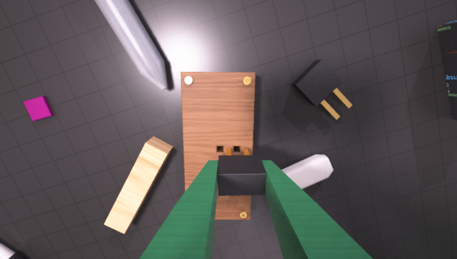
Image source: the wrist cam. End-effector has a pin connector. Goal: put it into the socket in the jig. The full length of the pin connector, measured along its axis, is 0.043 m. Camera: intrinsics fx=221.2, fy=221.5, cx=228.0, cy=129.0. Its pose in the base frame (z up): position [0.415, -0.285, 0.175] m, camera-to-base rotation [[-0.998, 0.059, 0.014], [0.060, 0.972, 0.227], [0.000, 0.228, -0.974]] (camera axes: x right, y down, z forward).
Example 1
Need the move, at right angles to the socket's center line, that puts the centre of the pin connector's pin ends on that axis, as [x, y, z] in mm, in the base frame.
[5.8, -0.3, 0.0]
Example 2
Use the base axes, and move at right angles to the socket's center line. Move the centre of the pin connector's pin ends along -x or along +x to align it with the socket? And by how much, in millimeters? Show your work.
Move right ≈ -5.8 mm, along [-1.00, 0.00, 0.00]
Move to the far side ≈ -0.3 mm, along [0.00, 1.00, 0.00]
x: -5.8 × -1.0 + -0.3 × 0.0 = 5.8 mm
=> +x, 5.8 mm
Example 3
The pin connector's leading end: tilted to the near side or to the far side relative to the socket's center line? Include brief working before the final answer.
Leading end at x=236, y=150
30 mm back along its center line: x=240, y=172
If it were straight, that would be at x=238, y=167
The difference has a component of 4.9 px to the far side
At about 1.62 px/mm, that's 4.9 / 1.62 = 3.0 mm
Its tail end leans asin(3.0 / 30) = 6° that way, so its leading end points to the near side
=> Near side
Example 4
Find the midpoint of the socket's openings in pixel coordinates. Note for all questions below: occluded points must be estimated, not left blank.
x=228, y=149
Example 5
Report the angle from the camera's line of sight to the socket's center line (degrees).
18°
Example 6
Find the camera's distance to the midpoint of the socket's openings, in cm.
16.0 cm
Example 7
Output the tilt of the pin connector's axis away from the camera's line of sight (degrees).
25°
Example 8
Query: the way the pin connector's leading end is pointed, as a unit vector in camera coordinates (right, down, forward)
[-0.03, -0.32, 0.95]
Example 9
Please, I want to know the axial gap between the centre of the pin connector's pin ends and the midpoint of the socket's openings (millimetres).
3.2 mm
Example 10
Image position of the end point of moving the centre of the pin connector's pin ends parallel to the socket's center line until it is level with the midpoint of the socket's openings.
x=236, y=149
